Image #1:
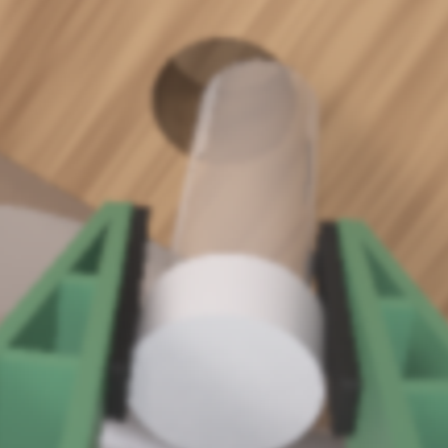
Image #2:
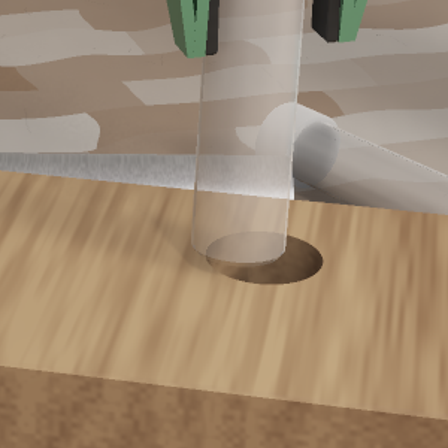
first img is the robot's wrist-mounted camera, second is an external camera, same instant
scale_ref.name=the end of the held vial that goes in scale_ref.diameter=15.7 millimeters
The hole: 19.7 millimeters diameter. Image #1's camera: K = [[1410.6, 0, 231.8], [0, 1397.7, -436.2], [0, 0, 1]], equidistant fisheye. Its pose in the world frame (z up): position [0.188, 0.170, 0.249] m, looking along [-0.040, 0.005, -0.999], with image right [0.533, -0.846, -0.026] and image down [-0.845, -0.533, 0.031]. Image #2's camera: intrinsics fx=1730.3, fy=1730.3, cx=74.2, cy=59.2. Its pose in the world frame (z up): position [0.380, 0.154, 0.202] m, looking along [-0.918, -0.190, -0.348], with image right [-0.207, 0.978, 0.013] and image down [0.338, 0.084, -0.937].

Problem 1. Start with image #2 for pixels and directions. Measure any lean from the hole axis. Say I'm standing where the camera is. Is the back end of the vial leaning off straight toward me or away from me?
Away
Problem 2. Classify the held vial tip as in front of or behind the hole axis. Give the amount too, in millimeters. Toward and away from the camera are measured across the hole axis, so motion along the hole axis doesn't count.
In front, 2.4 mm
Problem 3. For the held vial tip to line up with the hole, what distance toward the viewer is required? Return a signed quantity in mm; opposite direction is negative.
-2.4
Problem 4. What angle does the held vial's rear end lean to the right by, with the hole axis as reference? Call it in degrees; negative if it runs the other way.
+1
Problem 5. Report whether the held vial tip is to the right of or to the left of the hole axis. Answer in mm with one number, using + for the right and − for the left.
-4.4
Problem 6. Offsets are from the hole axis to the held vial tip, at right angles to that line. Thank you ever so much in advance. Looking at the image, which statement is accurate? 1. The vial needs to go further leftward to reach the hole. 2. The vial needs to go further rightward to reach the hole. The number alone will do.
2
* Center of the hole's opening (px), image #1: (223, 102)
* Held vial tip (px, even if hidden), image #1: (261, 108)
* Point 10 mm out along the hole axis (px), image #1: (221, 132)
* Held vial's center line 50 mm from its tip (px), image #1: (232, 323)
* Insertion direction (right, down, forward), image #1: [0.03, -0.03, 1.00]
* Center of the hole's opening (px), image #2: (264, 257)
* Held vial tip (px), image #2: (237, 249)
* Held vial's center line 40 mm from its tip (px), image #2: (254, 17)
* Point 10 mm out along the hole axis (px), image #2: (267, 203)
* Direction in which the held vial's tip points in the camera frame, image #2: [-0.04, 0.96, 0.28]
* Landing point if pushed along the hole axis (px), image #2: (237, 261)
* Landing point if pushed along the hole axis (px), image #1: (261, 101)
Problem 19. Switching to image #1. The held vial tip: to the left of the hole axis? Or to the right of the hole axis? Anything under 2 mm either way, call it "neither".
Right
